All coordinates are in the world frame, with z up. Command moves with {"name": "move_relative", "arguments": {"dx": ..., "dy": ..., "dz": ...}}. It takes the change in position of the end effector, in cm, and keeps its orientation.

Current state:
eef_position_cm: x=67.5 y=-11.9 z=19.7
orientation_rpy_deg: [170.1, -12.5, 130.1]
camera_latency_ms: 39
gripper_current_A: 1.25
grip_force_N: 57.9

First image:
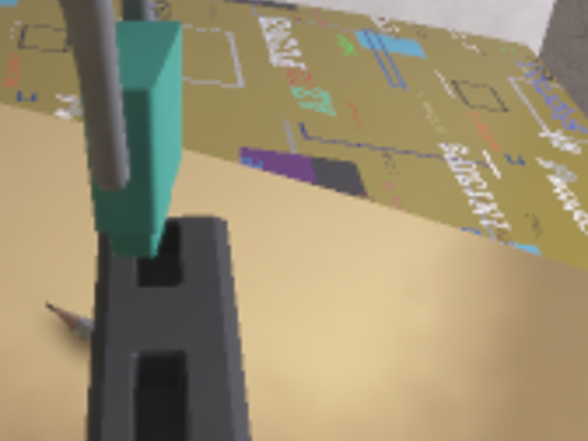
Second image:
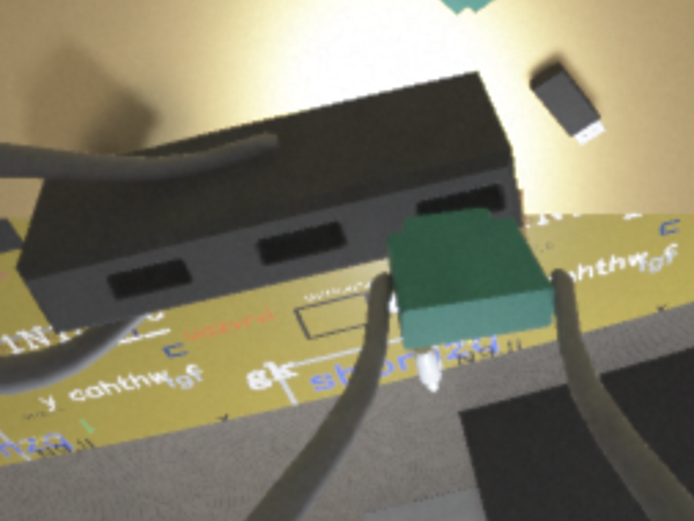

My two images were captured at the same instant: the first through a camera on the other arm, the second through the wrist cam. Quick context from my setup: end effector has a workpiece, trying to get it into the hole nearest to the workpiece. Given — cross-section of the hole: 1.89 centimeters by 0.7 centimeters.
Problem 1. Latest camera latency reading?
39 ms
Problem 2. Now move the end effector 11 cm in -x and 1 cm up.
{"name": "move_relative", "arguments": {"dx": -11.0, "dy": 0.0, "dz": 1.0}}
